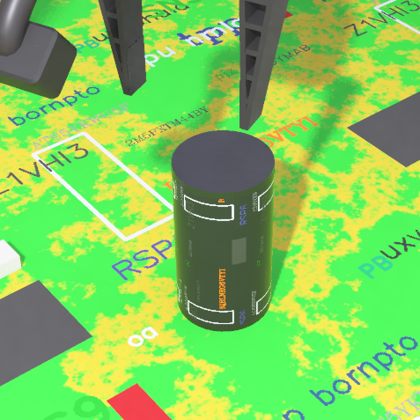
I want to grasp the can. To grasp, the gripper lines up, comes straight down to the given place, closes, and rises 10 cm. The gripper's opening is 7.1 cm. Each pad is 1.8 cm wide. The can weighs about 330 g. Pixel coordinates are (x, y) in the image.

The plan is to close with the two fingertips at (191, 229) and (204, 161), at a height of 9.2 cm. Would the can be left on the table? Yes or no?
No
